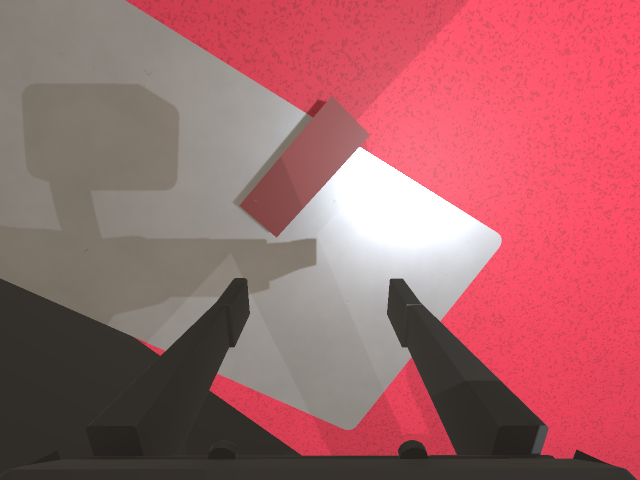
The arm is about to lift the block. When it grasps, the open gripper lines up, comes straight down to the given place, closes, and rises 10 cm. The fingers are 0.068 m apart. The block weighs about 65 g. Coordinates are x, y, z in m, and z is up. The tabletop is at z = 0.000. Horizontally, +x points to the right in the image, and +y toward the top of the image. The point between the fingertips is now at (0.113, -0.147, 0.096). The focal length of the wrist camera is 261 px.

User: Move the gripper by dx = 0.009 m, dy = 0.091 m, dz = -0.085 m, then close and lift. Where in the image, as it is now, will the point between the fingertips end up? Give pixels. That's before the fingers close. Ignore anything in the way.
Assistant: (330, 122)

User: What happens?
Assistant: It slips out as the fingers close.

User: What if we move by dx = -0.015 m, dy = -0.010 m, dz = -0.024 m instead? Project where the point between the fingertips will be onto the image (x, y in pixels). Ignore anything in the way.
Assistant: (293, 293)

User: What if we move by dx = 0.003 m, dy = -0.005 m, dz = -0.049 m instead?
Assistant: (322, 267)

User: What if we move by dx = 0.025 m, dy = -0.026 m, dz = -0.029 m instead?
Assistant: (359, 312)

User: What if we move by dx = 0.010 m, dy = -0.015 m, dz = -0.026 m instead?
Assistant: (335, 297)

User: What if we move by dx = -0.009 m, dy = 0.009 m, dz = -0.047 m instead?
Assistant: (304, 249)

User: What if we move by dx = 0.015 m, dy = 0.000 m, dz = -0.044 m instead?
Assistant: (341, 264)

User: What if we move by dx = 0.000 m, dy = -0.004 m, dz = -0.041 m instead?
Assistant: (318, 270)

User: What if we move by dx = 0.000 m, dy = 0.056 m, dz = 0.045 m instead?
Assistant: (318, 187)
